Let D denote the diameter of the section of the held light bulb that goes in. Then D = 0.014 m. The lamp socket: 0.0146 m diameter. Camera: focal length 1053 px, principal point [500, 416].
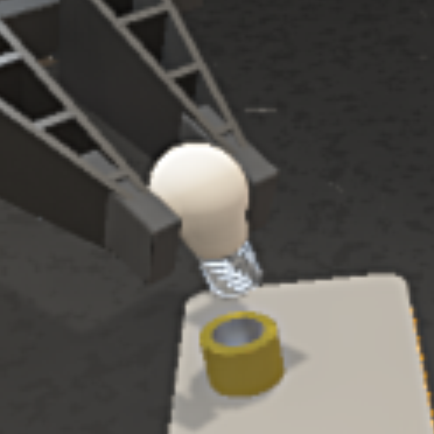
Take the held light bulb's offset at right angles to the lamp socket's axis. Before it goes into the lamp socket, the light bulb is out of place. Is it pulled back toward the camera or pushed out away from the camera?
Pulled back

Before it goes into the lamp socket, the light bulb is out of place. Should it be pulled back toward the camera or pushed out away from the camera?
Pushed out

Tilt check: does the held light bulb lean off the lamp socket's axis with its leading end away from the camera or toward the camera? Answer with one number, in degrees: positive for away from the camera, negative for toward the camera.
+6

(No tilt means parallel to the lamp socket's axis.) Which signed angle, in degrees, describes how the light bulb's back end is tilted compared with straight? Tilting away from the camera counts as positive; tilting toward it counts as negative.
-6°
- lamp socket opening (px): [238, 331]
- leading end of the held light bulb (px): [237, 283]
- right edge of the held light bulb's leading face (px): [261, 276]
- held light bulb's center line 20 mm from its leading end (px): [212, 223]
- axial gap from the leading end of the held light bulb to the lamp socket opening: 17 mm
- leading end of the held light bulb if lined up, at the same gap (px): [227, 279]
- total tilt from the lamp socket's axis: 11°
